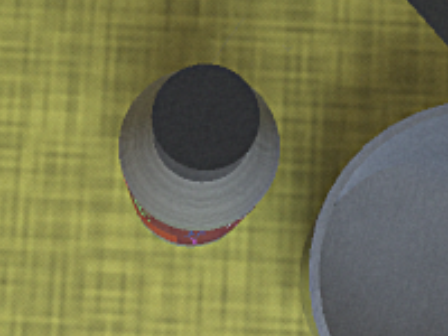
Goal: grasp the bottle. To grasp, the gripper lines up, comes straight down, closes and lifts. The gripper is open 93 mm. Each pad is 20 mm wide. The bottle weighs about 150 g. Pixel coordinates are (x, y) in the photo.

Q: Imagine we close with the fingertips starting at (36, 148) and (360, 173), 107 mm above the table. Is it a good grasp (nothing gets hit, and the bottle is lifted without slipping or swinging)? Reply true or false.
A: true
